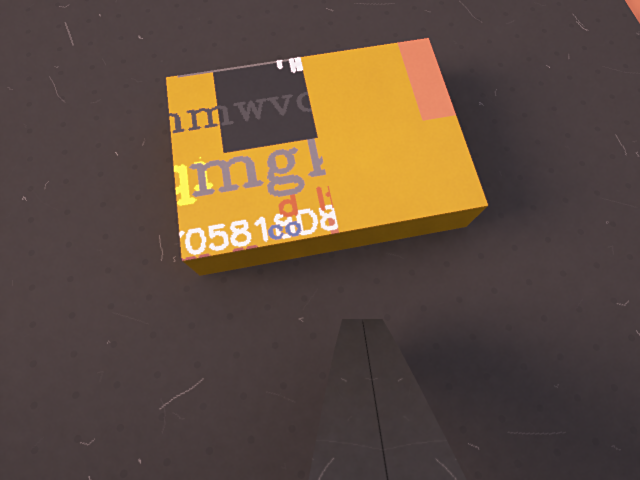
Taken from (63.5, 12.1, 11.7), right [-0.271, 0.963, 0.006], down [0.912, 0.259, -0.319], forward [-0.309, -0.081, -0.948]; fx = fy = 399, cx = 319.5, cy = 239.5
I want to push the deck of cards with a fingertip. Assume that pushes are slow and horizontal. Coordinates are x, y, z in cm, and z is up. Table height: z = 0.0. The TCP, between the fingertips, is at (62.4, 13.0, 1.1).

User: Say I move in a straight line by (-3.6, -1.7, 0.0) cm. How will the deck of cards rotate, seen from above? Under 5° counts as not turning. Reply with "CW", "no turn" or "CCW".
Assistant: no turn

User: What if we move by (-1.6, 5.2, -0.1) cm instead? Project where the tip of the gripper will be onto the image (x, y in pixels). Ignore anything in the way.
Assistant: (564, 334)

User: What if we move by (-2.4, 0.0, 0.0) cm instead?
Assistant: (381, 254)
